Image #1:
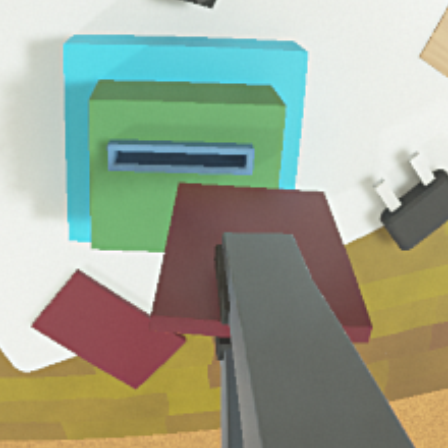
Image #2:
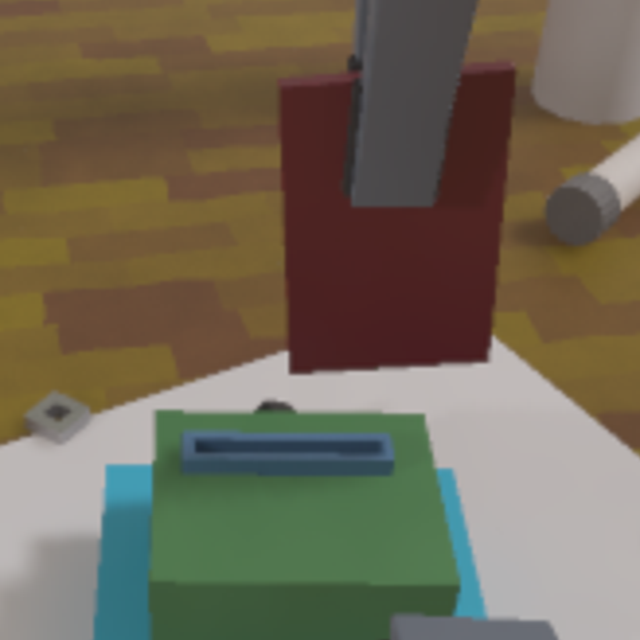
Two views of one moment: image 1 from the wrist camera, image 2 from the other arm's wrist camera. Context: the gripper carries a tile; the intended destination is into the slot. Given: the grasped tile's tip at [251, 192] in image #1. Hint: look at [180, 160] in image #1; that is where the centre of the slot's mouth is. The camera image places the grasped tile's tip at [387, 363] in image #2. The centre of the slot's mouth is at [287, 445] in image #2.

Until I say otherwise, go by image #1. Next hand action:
Swing the tile's tail end 5° to the right, pivoting on its tip. Shift the tile 21.3 mm to the left and 5.8 mm toward the viewer. Then push it straight in.

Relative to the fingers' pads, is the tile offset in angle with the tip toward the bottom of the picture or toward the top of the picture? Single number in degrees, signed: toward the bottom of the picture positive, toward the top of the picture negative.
+2
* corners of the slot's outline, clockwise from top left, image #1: [114, 151], [246, 155], [245, 168], [114, 164]
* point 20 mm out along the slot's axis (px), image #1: [181, 181]
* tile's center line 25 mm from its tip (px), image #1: [254, 227]
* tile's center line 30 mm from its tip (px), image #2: [390, 257]
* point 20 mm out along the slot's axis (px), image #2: [292, 382]
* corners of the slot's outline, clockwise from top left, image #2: [193, 437], [380, 439], [383, 452], [193, 450]
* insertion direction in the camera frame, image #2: [-0.01, 0.76, 0.65]
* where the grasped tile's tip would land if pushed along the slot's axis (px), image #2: [375, 447]
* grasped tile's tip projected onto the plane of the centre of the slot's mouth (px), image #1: [241, 163]

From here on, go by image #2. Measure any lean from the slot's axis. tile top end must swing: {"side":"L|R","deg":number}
{"side":"R","deg":5}

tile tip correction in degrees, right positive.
-5
